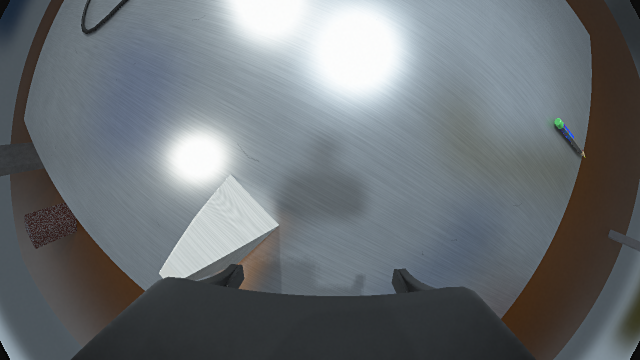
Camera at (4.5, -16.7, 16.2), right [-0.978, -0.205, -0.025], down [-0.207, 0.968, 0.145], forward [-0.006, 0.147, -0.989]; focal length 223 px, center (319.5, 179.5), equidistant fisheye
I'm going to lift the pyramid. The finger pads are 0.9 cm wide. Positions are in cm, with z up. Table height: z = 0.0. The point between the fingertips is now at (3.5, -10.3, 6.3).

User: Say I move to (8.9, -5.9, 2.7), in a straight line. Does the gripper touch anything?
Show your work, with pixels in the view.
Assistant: Path of the gripper's tip: (317, 277) to (237, 280)
Height above the table: 6.3 cm to 2.7 cm
After 1.9 cm, a finger hits the pyramid at (216, 265).
Answer: Yes

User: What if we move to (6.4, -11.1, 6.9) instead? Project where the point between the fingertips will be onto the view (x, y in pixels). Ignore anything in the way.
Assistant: (262, 255)

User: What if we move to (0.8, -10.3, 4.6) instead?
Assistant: (362, 268)

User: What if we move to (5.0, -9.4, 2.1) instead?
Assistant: (295, 249)

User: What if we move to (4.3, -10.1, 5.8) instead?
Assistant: (303, 271)
